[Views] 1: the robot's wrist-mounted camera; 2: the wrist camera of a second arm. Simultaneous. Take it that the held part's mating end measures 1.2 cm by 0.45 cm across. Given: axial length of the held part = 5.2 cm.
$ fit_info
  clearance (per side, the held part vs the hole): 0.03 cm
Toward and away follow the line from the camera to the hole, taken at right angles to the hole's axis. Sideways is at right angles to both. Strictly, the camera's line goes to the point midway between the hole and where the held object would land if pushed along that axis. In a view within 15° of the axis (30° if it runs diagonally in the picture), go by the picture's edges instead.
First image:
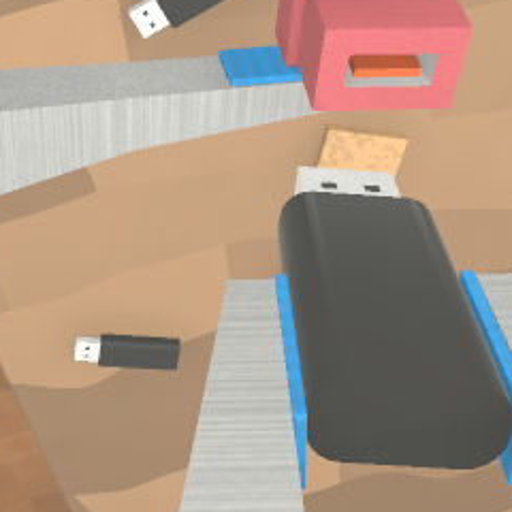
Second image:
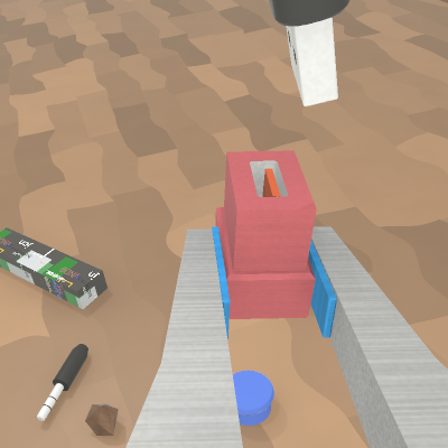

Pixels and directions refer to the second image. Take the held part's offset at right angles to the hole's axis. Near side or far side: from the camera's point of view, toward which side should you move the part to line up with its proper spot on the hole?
Far side
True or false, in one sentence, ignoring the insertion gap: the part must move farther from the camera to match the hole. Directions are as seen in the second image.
True, it must move farther from the camera.
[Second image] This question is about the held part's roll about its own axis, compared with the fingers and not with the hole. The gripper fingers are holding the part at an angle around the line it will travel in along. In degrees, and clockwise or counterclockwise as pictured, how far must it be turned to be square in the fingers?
6 degrees, counterclockwise
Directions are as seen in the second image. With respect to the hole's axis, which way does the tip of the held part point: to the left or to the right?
right
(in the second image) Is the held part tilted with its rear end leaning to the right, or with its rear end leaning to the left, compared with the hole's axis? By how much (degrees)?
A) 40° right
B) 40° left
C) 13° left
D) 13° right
C
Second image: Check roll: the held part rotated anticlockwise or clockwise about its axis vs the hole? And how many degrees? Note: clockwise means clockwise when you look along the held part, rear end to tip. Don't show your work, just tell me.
clockwise, 2°
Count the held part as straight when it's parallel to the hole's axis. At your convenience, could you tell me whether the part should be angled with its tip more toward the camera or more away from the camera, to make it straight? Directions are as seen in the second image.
Toward
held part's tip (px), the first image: (342, 185)
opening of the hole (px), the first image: (390, 70)
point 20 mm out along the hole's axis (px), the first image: (427, 158)
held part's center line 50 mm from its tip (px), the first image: (407, 416)
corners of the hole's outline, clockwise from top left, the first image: (349, 54), (438, 53), (430, 85), (343, 87)
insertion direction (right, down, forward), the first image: [-0.11, -0.75, 0.66]
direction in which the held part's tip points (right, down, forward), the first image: [0.00, -0.55, 0.84]
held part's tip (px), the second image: (313, 81)
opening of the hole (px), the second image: (268, 178)
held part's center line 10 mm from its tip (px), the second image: (305, 9)
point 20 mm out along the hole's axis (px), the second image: (279, 64)
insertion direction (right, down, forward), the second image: [0.01, 0.78, 0.63]
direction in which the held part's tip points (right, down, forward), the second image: [0.26, 0.66, 0.70]
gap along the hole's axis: 21 mm
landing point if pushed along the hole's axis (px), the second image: (294, 211)
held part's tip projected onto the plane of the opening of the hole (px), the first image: (311, 89)
